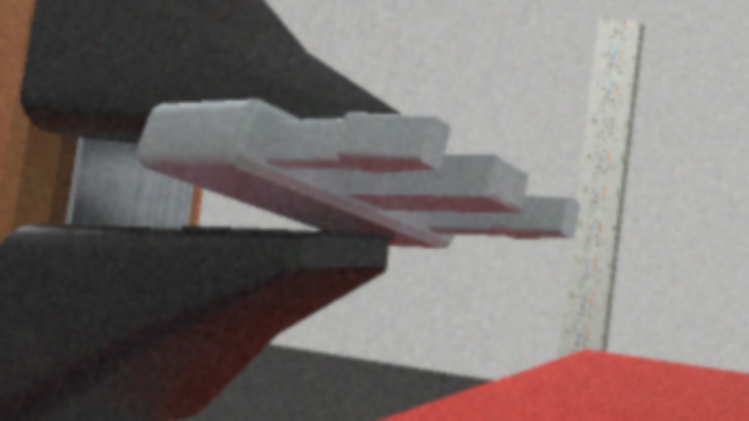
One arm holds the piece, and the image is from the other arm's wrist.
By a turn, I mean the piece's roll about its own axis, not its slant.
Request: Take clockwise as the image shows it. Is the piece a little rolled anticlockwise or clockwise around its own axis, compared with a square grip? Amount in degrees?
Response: 14° clockwise
